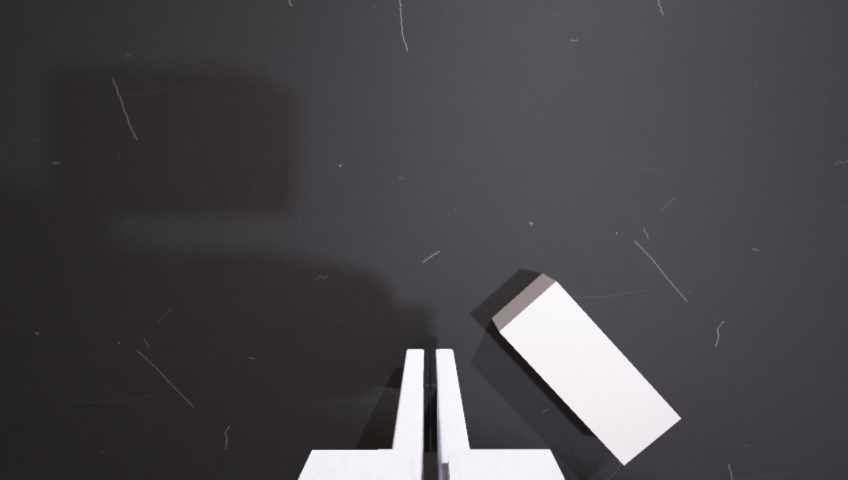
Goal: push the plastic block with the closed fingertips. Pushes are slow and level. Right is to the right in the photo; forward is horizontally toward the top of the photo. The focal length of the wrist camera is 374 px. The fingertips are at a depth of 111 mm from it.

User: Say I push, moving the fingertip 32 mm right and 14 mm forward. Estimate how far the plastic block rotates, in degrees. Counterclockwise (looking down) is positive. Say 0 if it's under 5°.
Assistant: -28
